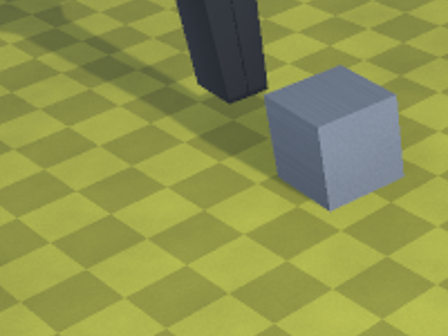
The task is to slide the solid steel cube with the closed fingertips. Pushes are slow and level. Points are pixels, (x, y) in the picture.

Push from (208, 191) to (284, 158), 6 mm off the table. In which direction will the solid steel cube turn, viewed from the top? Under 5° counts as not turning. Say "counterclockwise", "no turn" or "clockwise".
clockwise
